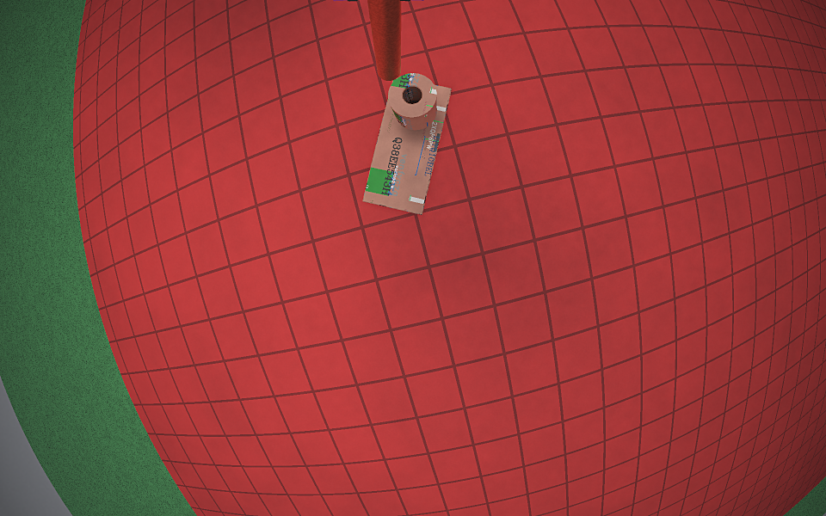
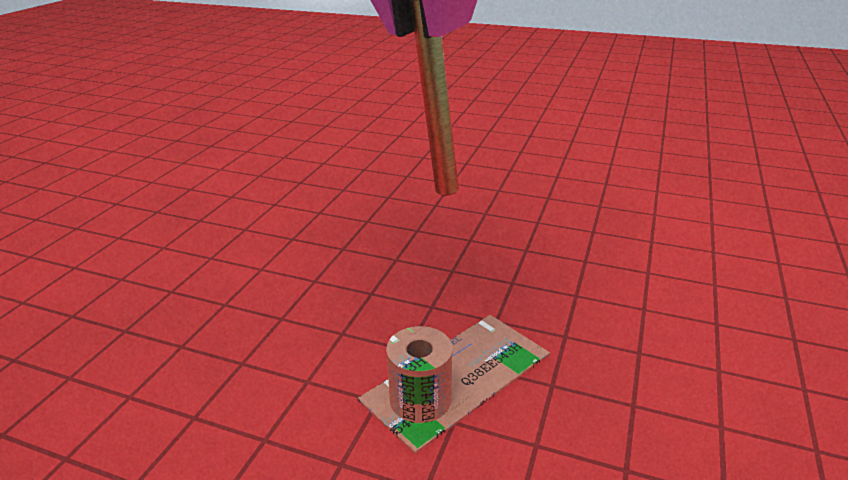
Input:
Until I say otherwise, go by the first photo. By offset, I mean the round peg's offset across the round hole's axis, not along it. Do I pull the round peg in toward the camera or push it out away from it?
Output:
Push it out away from the camera, 12 mm.

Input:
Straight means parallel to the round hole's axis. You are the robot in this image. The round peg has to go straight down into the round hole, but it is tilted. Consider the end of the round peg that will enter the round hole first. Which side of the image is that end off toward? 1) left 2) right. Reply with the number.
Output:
1

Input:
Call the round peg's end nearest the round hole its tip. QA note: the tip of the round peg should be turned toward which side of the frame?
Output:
Right

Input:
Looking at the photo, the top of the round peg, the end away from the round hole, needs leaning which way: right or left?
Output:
left

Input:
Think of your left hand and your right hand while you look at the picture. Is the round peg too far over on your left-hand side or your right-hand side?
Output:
It's too far over on the left-hand side.

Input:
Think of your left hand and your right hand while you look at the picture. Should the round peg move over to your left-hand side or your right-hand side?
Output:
It should move over to the right-hand side.

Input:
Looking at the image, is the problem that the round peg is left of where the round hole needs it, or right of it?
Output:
It's left of it.
